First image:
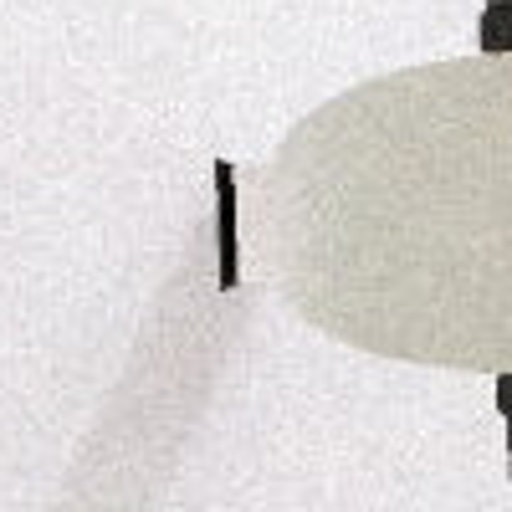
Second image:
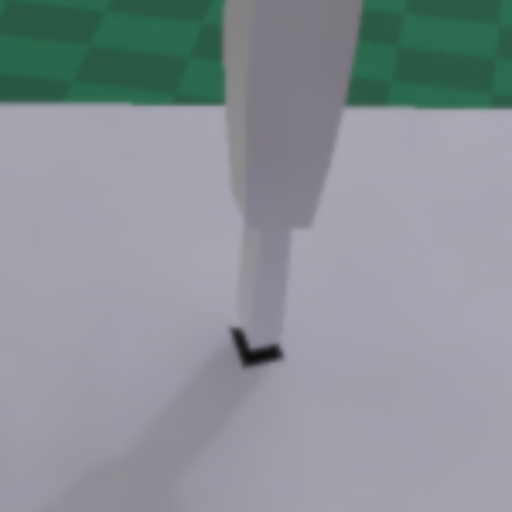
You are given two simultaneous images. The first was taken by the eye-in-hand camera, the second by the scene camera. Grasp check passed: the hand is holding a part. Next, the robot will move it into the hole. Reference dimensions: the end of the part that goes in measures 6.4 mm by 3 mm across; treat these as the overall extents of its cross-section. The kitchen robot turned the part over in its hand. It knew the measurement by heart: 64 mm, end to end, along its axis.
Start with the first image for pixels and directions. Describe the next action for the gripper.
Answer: It's lined up and straight, so push it straight in.
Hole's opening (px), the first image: [250, 223]
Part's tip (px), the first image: [256, 223]
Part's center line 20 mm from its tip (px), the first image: [386, 217]
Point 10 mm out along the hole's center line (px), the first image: [309, 220]
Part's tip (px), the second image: [259, 335]
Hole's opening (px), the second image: [258, 346]
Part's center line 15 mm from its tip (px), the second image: [274, 168]
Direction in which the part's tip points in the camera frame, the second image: [-0.09, 0.91, 0.41]
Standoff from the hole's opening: 1.0 mm
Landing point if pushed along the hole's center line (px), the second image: [258, 346]
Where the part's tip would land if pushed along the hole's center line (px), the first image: [250, 223]
